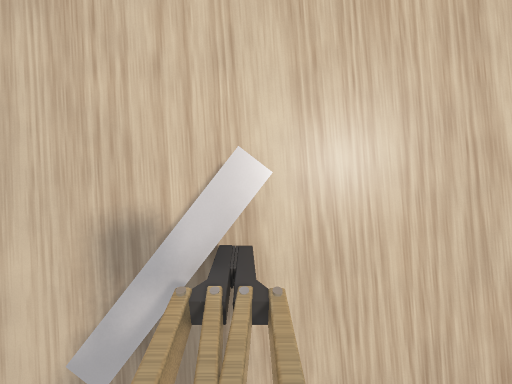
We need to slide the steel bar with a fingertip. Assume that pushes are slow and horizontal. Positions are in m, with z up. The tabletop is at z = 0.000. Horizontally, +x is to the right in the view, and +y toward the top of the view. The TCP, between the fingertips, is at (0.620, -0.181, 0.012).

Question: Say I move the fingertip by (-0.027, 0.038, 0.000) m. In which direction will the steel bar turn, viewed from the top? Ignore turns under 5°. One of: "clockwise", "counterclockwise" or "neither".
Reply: counterclockwise

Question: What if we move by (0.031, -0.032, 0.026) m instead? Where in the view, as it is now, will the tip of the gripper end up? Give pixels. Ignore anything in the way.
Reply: (294, 329)

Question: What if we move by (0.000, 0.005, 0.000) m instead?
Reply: (236, 246)

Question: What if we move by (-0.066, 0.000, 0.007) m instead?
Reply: (123, 258)
